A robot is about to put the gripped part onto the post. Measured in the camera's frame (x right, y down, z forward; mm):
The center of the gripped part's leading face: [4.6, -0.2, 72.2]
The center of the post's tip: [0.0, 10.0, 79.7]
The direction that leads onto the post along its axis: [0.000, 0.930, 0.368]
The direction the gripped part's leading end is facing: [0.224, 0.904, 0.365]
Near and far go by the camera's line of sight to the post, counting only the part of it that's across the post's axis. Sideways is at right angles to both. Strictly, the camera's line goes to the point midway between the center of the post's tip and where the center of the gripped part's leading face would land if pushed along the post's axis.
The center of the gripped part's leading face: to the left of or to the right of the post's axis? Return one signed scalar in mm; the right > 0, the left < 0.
5

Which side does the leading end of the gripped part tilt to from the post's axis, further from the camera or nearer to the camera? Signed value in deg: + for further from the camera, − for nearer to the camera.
1

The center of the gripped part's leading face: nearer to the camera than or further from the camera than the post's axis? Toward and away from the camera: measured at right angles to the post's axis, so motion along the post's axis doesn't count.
nearer

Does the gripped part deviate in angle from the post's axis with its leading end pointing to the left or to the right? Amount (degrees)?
right, 13°
